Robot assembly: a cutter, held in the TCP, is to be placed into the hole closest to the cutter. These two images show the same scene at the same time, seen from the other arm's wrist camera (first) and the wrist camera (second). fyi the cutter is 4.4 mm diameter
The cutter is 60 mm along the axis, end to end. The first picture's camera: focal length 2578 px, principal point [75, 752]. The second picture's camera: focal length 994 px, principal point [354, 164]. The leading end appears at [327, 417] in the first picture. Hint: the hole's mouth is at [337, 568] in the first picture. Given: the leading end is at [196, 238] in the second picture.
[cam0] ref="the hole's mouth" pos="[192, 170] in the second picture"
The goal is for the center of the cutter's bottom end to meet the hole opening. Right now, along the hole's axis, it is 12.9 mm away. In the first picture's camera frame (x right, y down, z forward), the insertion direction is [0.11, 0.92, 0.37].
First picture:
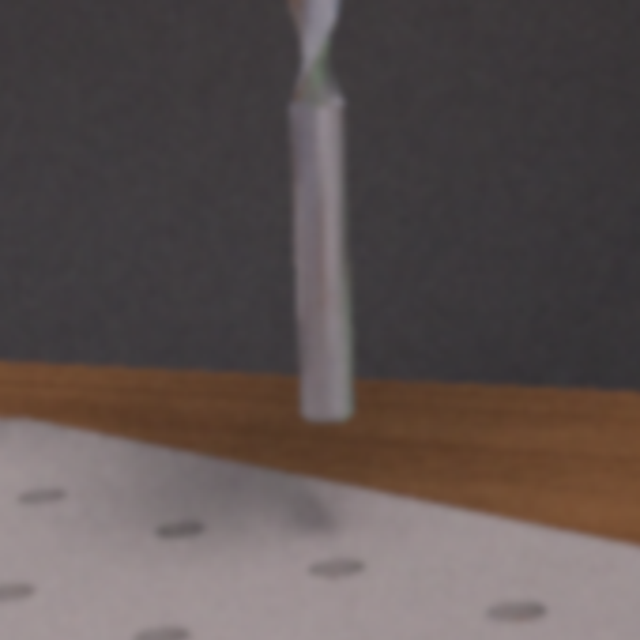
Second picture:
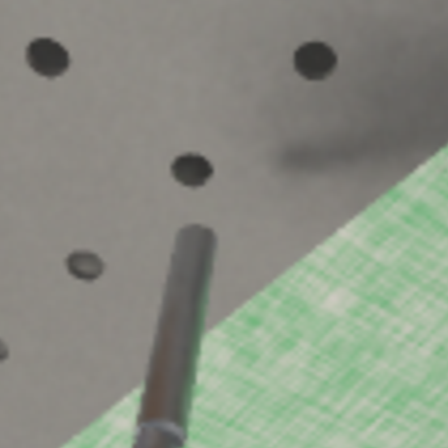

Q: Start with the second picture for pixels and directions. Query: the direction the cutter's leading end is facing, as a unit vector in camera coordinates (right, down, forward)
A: [-0.01, -0.58, 0.82]

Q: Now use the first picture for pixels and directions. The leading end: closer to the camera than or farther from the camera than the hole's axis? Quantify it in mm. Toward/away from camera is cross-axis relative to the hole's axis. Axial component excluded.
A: 2 mm farther

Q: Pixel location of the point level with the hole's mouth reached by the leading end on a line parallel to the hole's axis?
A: [338, 559]

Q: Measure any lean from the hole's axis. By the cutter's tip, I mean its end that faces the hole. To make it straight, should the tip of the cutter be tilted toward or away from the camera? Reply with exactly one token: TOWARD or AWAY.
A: AWAY

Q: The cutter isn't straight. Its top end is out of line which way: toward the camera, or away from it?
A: away

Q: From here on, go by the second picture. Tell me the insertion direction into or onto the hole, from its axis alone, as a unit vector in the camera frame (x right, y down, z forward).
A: [0.01, -0.54, 0.84]

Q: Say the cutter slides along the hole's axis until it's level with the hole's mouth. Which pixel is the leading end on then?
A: [213, 171]

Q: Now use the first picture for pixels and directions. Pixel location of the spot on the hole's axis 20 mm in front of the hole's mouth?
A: [320, 343]

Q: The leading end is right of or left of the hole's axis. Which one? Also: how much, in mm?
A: 0 mm

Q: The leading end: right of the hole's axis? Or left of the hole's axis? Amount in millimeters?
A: 0 mm

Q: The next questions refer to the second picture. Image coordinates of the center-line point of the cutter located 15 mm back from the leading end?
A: [178, 339]

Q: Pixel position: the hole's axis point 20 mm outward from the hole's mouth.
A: [161, 279]

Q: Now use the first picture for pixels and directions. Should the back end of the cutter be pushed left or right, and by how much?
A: Left, 2°

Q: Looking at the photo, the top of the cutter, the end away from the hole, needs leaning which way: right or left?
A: left

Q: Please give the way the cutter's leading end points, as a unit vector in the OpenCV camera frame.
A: [0.07, 0.93, 0.35]
